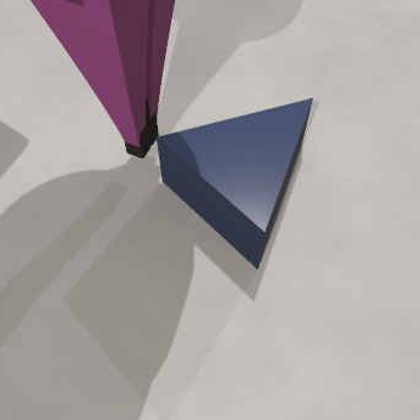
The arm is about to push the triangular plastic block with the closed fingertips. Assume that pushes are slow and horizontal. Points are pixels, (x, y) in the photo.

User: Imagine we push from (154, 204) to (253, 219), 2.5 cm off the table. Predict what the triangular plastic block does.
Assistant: It slides, and turns counterclockwise by about 25° (seen from above).
